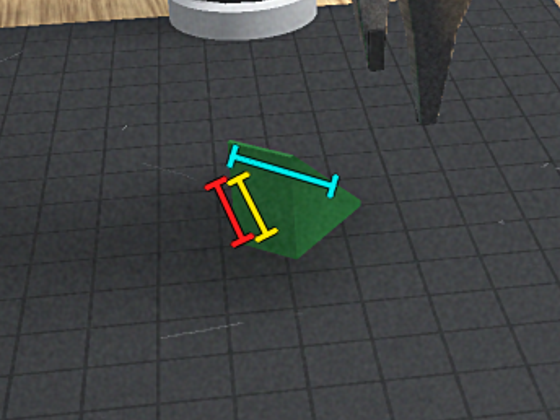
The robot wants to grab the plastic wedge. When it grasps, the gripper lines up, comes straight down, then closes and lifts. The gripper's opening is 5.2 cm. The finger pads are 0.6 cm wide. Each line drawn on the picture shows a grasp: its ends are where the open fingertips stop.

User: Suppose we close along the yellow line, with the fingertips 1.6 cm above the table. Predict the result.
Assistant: It slips out as the fingers close.
